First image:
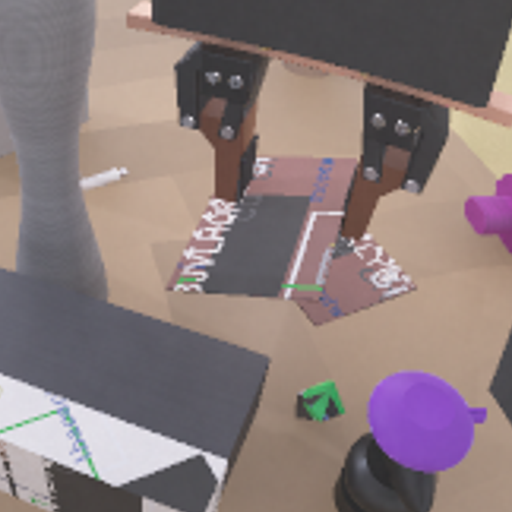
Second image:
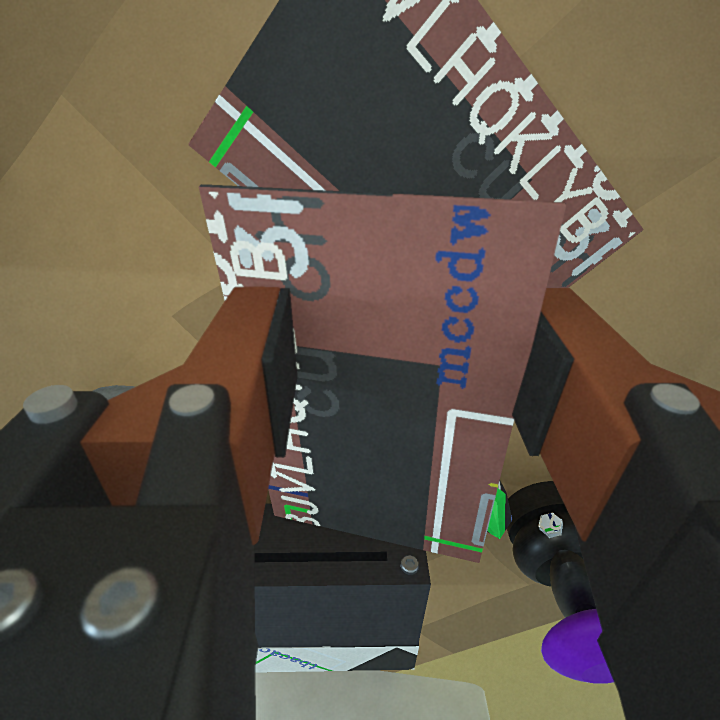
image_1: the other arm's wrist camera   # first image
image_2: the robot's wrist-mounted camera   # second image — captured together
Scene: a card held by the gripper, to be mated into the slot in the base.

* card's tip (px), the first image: (239, 295)
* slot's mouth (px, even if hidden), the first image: (150, 334)
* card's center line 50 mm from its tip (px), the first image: (274, 207)
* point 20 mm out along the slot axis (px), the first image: (173, 294)
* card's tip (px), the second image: (371, 537)
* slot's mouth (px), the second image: (293, 557)
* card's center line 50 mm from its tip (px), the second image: (368, 386)
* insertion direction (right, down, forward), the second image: [-0.01, 0.81, 0.59]
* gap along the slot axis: 22 mm
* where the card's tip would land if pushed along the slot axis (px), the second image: (369, 581)
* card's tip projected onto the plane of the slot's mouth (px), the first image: (217, 341)

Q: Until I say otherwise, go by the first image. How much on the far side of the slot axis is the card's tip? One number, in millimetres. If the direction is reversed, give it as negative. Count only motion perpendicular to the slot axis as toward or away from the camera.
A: -13

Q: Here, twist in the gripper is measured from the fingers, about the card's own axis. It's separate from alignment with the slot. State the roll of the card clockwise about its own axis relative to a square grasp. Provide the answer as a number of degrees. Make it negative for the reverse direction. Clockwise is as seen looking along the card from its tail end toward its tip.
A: 16

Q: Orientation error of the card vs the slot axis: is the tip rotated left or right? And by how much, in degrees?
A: right, 2°

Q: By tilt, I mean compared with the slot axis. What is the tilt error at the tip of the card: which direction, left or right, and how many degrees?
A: Right, 2°

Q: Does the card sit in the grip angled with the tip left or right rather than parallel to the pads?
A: right

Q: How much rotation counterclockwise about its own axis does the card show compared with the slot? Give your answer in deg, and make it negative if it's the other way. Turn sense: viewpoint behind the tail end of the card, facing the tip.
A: -16

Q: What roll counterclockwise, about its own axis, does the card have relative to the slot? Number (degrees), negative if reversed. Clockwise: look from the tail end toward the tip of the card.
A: -16
